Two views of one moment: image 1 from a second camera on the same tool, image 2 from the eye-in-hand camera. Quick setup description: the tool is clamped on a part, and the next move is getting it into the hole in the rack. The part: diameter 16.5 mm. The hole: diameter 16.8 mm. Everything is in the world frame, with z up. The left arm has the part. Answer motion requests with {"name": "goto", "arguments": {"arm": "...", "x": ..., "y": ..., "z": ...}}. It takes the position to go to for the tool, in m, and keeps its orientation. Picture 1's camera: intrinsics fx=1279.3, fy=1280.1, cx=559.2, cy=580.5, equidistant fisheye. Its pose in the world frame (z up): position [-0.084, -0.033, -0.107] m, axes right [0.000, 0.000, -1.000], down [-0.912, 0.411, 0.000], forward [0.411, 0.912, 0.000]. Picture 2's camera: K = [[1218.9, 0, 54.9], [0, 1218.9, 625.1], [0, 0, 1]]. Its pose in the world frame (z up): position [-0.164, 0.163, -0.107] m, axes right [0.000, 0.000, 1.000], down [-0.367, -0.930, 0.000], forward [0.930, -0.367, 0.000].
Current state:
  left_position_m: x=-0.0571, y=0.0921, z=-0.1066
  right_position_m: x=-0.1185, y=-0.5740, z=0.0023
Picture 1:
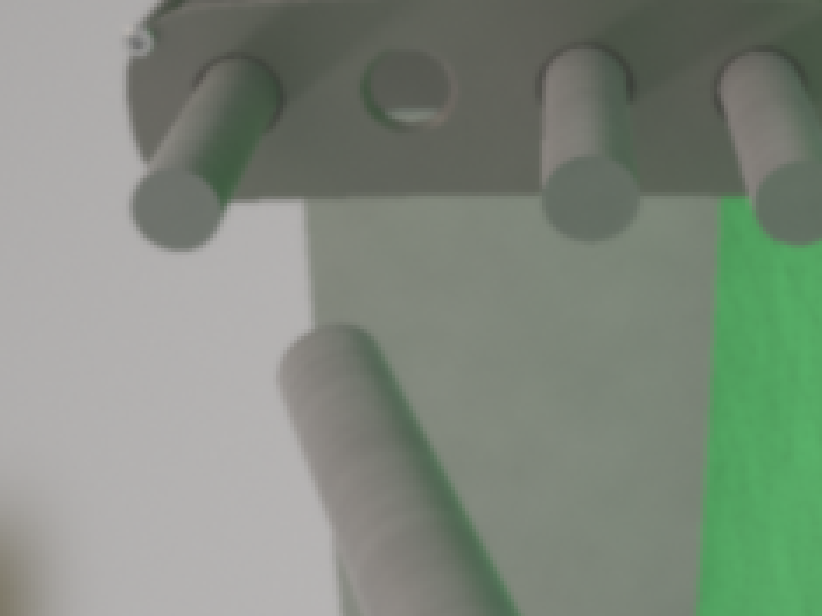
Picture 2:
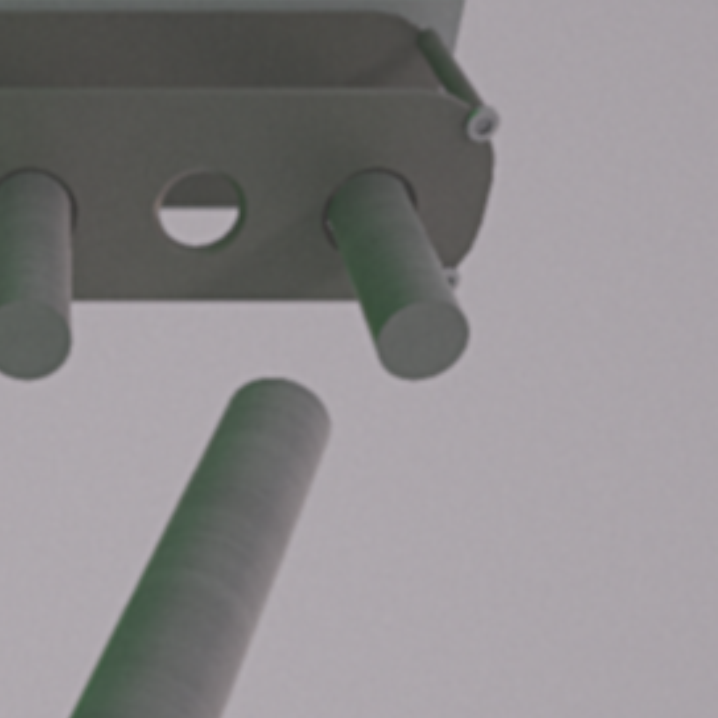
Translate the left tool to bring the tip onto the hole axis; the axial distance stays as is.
{"name": "goto", "arguments": {"arm": "left", "x": -0.0539, "y": 0.0842, "z": -0.1099}}
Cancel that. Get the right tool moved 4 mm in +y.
{"name": "goto", "arguments": {"arm": "right", "x": -0.1185, "y": -0.5700, "z": 0.0023}}
